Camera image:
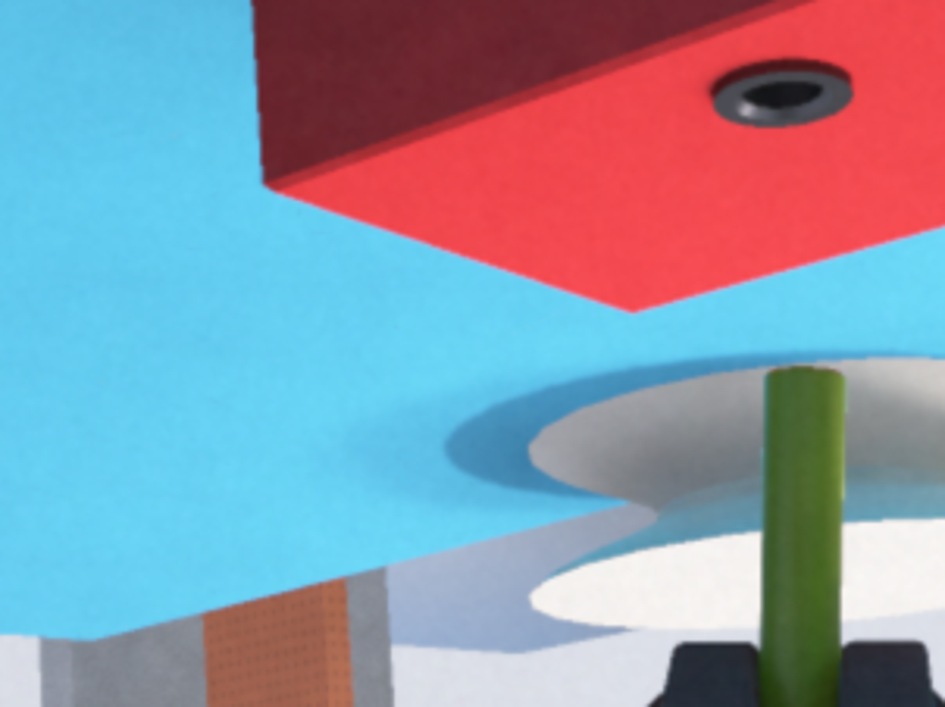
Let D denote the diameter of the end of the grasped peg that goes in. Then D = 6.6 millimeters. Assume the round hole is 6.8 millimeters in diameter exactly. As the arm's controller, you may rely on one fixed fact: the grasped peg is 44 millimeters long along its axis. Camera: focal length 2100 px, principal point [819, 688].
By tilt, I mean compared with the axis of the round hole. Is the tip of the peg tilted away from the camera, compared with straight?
No
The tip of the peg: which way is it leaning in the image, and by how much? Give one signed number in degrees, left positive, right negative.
-6°
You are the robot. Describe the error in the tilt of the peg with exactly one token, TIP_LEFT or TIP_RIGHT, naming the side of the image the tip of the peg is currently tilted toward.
TIP_RIGHT
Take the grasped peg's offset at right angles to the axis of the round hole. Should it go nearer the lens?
No
